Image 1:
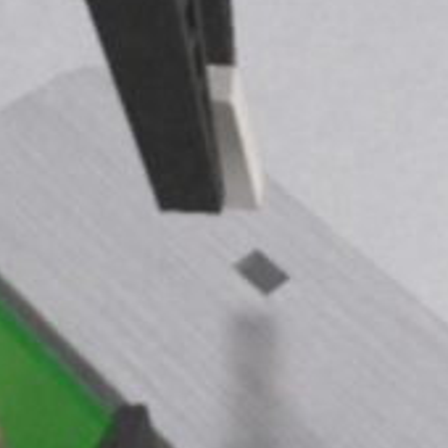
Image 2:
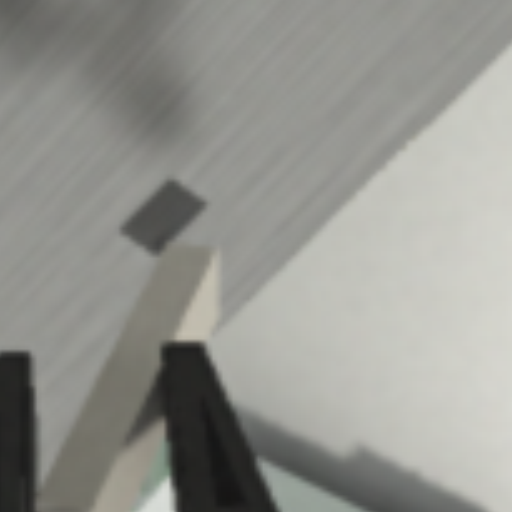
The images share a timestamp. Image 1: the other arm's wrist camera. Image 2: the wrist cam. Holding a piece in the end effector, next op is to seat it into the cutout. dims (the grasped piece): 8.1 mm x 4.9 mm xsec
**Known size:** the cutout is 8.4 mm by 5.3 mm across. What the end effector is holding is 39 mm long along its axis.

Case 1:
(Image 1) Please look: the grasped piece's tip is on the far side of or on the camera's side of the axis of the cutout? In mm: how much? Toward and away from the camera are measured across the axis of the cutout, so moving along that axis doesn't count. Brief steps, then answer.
Image 1: tip at (234, 194), cutout at (261, 272)
Image 2: tip at (194, 277), cutout at (162, 217)
Let g be the gap along the axis, d the offset away from image 1's camera, and s the offset to the right in image 1
s ≈ -2.4 mm
In image 1 it looks 12.1 mm out along the axis: 0.61 g + 0.79 d + 0.01 s = 12.1
In image 2 it looks 2.3 mm across the axis (right is positive): 0.99 d + 0.16 s = 2.3
Solving: g = 16.4 mm, d = 2.7 mm
Answer: Far side, 2.7 mm

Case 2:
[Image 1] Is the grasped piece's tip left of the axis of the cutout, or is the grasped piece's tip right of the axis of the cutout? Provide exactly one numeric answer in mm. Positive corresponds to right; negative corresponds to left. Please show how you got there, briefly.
Tip at (234, 194), cutout at (261, 272)
Gap along the axis ≈ 16.3 mm
Pushed straight in, it lands at (244, 260)
Its miss has a component of 15.0 px left
Scale that way ≈ 6.26 px/mm
Offset = 15.0 / 6.26 = 2.4 mm
Answer: -2.4

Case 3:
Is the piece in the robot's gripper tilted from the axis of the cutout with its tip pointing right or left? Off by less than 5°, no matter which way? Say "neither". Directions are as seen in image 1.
neither

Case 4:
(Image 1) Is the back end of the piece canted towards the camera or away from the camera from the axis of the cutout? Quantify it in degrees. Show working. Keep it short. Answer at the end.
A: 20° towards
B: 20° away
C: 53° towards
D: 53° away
Tip at (234, 194)
20 mm back along its center line: (219, 143)
If it were straight, that would be at (220, 99)
The difference has a component of 36.6 px towards the camera
At about 5.28 px/mm, that's 36.6 / 5.28 = 6.9 mm
Its back end leans asin(6.9 / 20) = 20° that way, so its tip points away from the camera
Answer: A

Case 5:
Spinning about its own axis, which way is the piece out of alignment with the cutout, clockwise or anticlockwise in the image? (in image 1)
It's out anticlockwise.
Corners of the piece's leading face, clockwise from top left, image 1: (209, 177), (262, 180), (259, 211), (206, 208)
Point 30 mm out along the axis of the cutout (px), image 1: (244, 143)
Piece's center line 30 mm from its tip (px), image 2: (98, 474)
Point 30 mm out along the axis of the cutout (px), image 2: (184, 387)
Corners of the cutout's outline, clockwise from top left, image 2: (169, 176), (208, 203), (156, 256), (118, 230)
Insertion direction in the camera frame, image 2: [-0.01, -0.55, 0.83]
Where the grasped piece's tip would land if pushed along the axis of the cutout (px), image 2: (182, 191)

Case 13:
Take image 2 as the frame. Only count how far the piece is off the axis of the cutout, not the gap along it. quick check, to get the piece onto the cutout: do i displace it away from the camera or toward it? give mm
away from the camera, 2.8 mm

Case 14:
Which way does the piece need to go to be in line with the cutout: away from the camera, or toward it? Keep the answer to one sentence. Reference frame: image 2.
It needs to go away from the camera.
